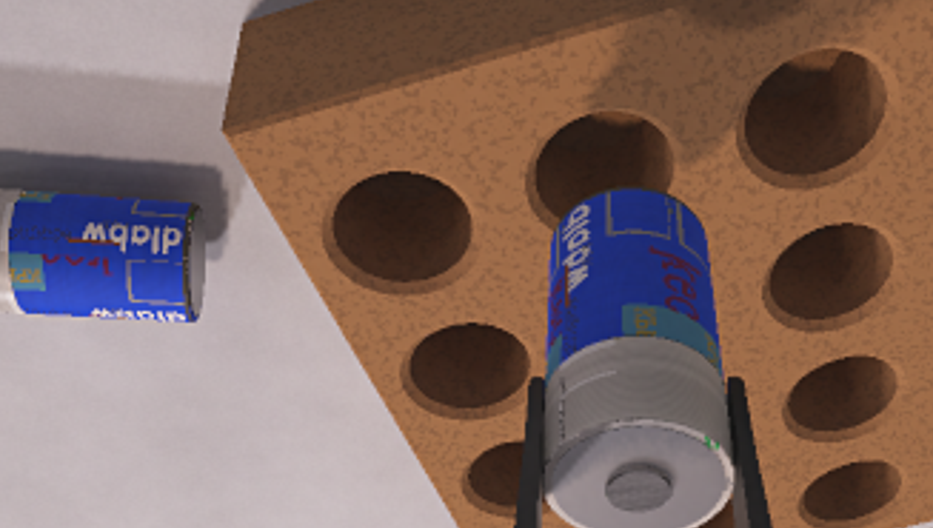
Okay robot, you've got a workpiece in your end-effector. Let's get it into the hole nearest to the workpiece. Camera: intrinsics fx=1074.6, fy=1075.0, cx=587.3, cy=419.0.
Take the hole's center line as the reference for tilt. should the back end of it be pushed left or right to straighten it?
right
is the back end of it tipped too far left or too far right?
left
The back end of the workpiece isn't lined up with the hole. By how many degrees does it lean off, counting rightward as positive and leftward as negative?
-6°
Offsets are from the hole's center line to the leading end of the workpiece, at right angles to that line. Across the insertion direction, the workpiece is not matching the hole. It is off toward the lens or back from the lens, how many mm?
Toward the lens, 6 mm.
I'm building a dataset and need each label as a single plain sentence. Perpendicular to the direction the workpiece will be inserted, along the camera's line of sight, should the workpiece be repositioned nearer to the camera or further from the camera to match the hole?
It should be repositioned further from the camera.
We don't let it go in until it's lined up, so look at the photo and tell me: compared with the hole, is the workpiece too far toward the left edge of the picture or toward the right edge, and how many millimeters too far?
Toward the right edge, 1 mm
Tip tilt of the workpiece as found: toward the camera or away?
As found, the tip is tilted 2° away from the camera.
